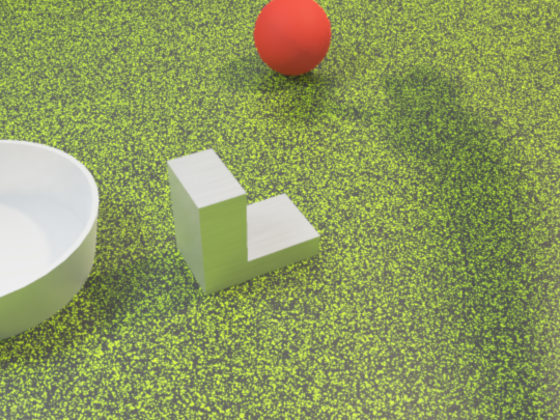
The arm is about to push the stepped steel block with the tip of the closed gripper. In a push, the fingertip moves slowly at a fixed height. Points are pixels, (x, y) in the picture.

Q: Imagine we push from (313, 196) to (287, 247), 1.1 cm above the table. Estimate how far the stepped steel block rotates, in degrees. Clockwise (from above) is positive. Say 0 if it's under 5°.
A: 24
